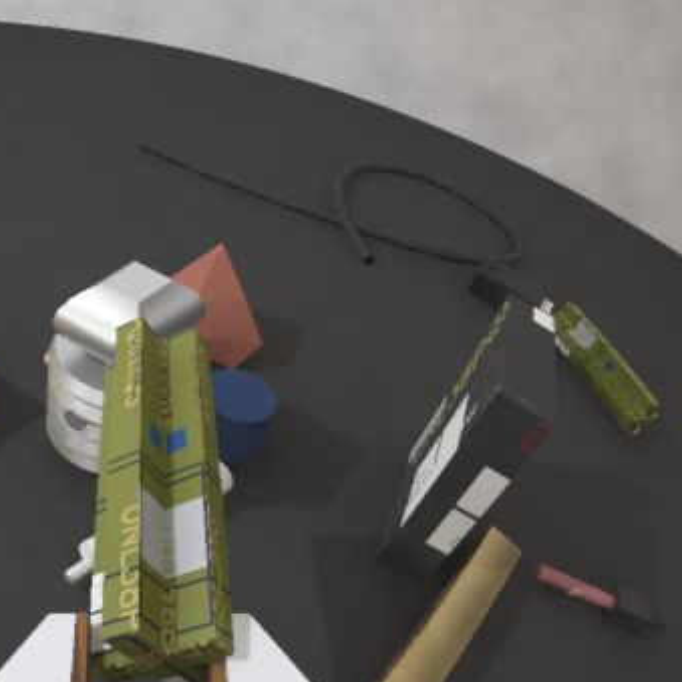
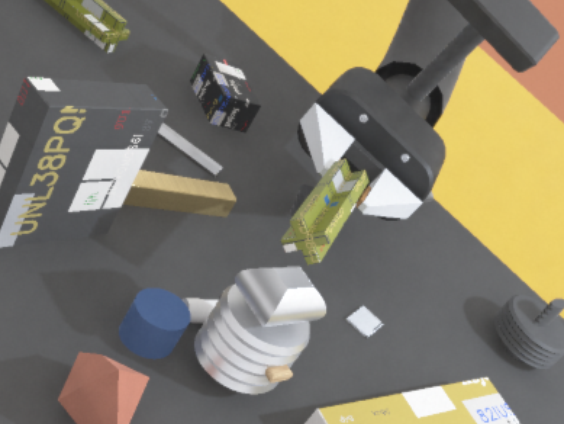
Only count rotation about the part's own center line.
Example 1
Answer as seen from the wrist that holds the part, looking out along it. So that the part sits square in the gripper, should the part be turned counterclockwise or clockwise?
Clockwise
